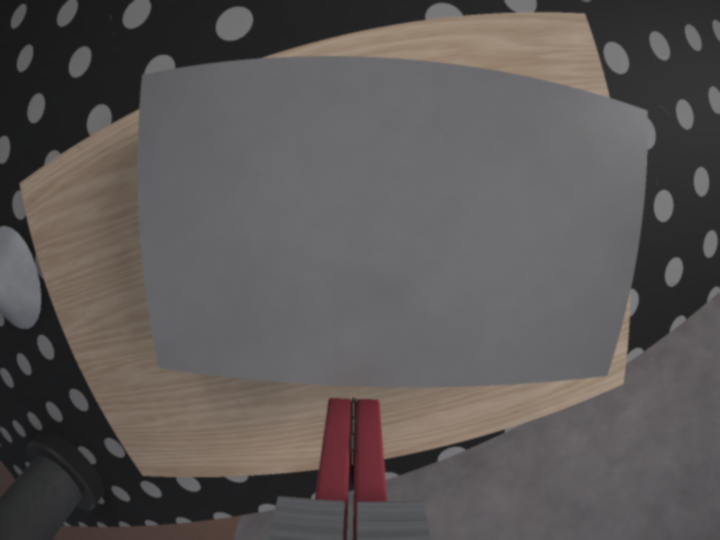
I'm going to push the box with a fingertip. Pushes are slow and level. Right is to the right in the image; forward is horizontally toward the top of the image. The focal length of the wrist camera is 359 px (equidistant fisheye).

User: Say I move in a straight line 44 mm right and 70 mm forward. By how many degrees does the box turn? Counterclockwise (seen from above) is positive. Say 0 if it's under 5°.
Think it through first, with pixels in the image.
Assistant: The push goes from (353, 414) to (462, 269).
In the image, it goes mostly up.
The center of mass is at (401, 224). Projected to the push's height, it's at (405, 229).
The push's line passes right of the center of mass.
Pushing up, right of the center of mass, turns it counterclockwise.
Answer: 14

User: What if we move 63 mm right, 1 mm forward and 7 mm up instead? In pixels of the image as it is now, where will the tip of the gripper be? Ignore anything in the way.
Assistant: (488, 416)

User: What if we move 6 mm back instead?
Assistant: (353, 424)

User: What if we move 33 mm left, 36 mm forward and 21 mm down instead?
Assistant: (286, 327)

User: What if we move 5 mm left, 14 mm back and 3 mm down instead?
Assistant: (343, 432)

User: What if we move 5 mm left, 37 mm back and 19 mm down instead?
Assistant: (346, 445)
